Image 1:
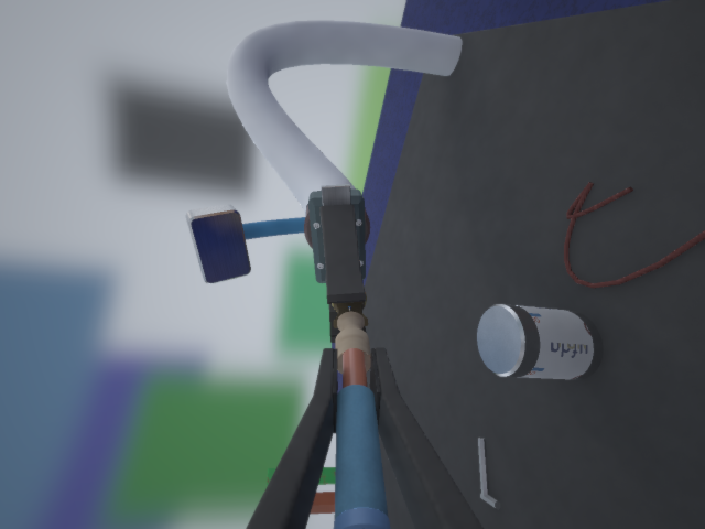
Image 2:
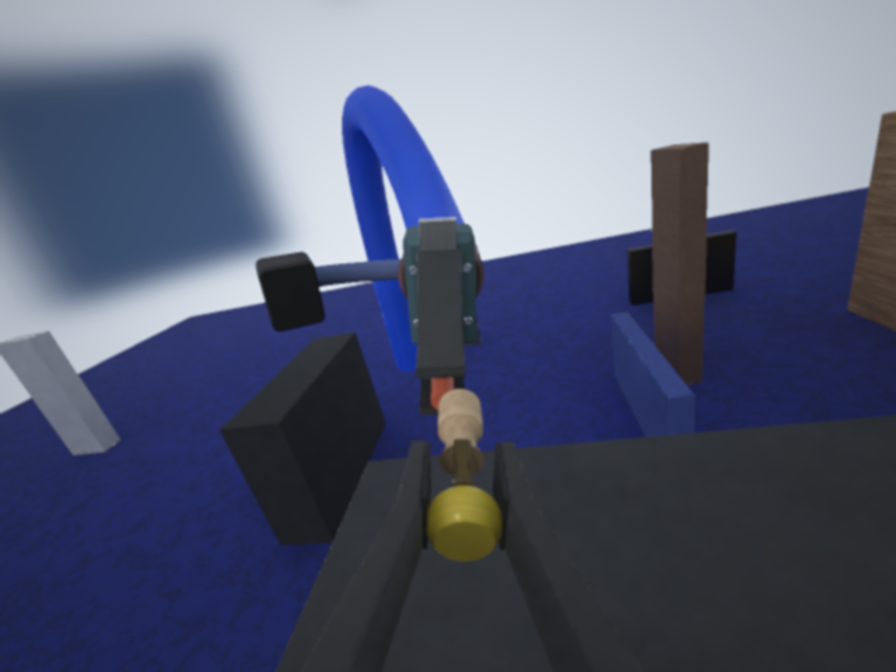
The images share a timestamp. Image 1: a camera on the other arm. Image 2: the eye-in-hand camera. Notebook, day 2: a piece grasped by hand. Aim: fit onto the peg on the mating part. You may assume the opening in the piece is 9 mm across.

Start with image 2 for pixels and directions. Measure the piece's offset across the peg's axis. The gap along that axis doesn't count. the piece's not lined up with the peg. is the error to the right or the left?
to the right
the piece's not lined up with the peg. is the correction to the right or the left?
to the left
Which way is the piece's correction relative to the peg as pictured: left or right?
Left
